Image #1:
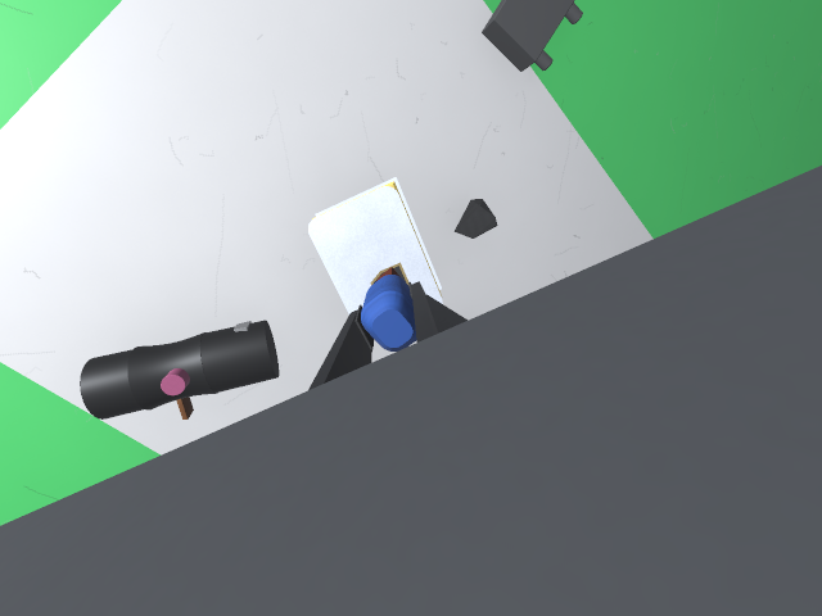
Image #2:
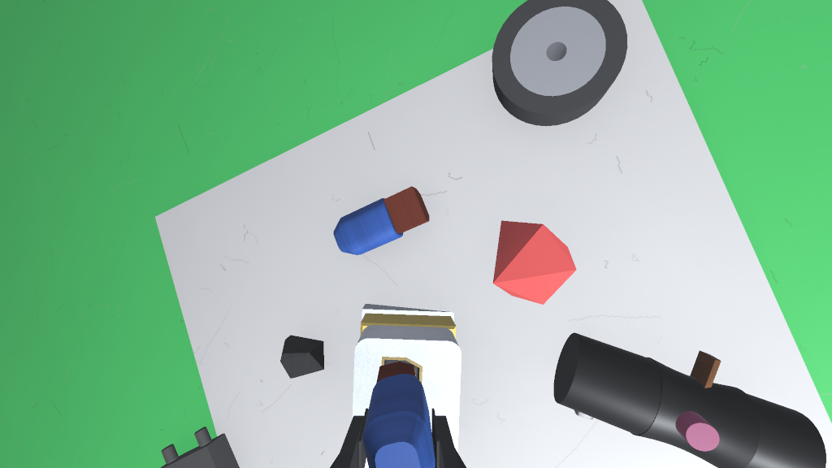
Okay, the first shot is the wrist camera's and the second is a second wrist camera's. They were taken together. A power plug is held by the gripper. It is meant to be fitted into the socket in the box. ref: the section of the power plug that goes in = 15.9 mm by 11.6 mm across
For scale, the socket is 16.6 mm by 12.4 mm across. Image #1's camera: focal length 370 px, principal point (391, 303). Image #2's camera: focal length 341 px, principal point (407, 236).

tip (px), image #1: (393, 290)
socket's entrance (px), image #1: (393, 290)
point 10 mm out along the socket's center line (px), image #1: (393, 297)
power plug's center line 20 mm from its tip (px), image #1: (392, 305)
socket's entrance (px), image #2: (401, 383)
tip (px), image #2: (401, 383)
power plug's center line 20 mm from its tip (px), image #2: (400, 414)
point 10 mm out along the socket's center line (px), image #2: (400, 397)
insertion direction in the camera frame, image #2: [0.00, -0.01, 1.00]
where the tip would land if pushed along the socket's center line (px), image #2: (401, 383)
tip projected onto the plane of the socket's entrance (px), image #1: (393, 290)
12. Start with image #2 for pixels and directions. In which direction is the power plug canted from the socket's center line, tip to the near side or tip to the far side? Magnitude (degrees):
0.0°
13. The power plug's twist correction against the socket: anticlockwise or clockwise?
The twist correction is clockwise.
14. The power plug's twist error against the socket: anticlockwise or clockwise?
The twist error is anticlockwise.
